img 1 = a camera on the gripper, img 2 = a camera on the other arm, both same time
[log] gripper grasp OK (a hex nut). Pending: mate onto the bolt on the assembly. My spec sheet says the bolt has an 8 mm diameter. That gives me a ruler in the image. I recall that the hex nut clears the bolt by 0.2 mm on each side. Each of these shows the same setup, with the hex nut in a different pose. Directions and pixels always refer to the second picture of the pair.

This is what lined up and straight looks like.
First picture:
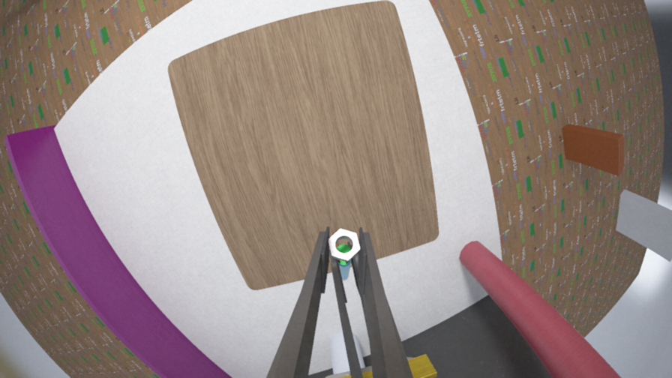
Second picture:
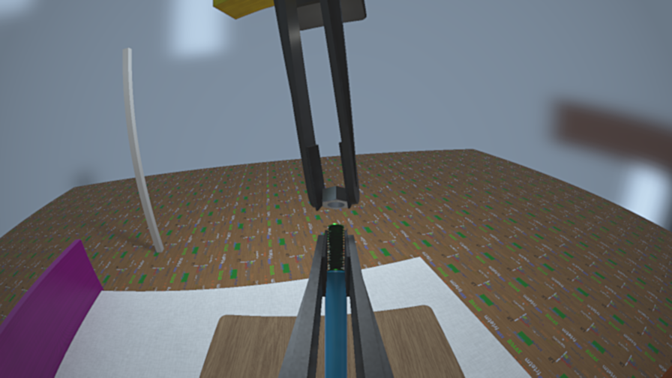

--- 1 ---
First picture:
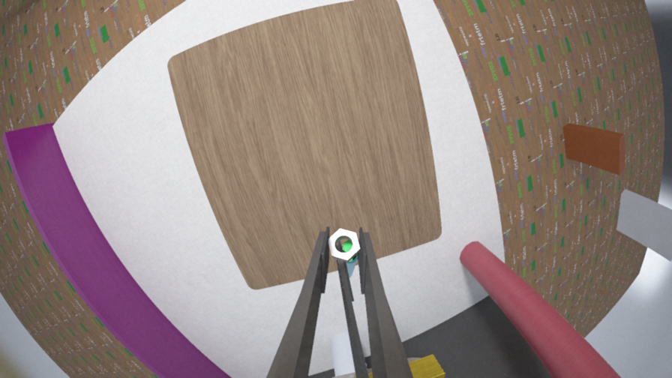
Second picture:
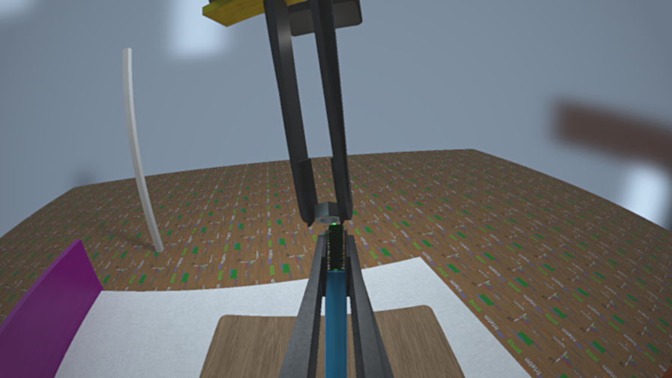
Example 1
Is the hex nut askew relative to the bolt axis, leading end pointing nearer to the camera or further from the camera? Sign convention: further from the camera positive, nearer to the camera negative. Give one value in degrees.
-1.8
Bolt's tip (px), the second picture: [335, 225]
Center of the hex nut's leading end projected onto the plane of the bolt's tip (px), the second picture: [328, 225]
